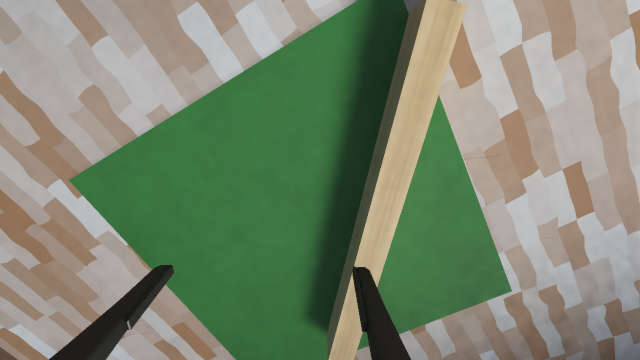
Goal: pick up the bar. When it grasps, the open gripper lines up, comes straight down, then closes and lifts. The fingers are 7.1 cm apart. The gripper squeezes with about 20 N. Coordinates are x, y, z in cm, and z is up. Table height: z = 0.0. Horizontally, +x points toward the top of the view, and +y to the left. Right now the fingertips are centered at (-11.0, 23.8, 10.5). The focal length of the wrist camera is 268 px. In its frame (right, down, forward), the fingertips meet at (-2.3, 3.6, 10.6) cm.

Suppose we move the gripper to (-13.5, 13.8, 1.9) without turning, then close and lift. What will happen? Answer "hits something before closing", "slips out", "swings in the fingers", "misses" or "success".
hits something before closing

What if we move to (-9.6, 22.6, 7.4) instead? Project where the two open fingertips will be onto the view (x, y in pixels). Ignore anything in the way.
(225, 203) and (371, 205)

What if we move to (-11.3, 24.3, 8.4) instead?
(187, 245) and (336, 247)

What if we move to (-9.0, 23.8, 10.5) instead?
(163, 225) and (354, 227)

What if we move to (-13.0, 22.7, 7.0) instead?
(232, 257) and (362, 259)

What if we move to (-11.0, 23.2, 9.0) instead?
(203, 246) and (361, 248)

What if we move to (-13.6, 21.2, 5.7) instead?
(266, 251) and (384, 252)

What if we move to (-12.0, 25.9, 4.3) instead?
(193, 216) and (306, 217)

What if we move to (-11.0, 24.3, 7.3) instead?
(195, 227) and (335, 229)
